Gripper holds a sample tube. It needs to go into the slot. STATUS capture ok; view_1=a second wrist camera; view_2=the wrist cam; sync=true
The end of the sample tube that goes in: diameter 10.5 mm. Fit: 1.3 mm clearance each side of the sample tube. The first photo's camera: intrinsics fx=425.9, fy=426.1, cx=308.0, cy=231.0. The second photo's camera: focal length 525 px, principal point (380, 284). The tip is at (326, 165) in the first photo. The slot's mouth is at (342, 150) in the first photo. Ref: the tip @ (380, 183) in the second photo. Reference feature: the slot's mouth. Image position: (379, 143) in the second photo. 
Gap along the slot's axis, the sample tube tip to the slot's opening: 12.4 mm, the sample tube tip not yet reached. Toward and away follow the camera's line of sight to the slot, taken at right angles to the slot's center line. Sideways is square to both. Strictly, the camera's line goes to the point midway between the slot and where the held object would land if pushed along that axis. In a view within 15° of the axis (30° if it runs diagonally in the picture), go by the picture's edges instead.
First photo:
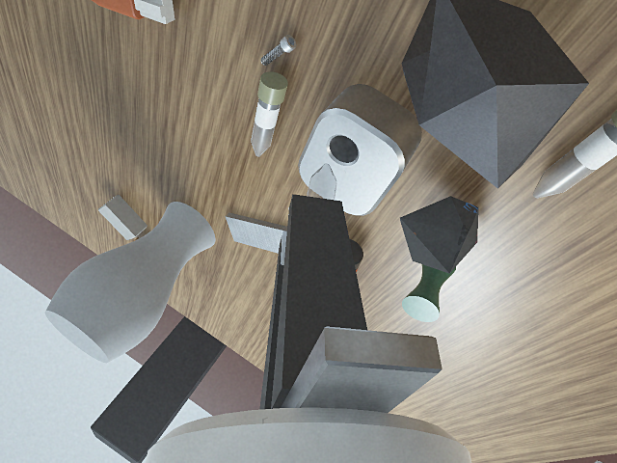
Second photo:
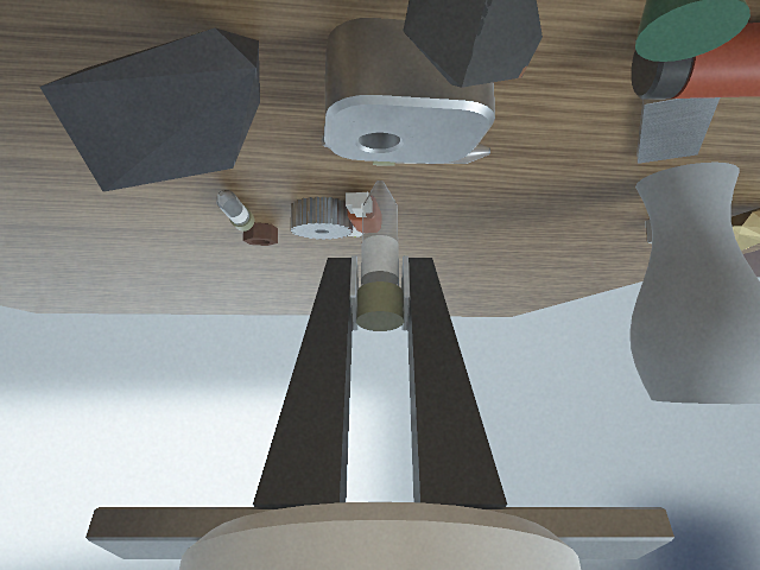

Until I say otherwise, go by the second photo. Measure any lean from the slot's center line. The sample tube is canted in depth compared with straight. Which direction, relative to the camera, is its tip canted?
Away from the camera
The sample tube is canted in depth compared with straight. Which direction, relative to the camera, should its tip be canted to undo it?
Toward the camera
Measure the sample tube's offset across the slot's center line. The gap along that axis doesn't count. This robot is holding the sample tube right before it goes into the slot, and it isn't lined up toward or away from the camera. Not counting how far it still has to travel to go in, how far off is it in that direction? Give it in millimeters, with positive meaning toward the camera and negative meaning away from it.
-1.2 mm
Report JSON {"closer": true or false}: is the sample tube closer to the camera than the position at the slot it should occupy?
{"closer": false}
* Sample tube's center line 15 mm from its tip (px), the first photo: (321, 192)
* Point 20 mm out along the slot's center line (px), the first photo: (320, 177)
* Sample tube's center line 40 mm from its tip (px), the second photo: (380, 297)
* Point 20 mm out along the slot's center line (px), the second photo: (379, 205)
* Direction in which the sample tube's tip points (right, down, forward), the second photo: [0.00, -0.87, 0.49]
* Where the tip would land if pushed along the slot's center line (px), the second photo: (379, 145)
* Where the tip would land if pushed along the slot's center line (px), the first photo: (339, 149)
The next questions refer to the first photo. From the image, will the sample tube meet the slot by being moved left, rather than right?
No
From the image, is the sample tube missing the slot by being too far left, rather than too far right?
Yes
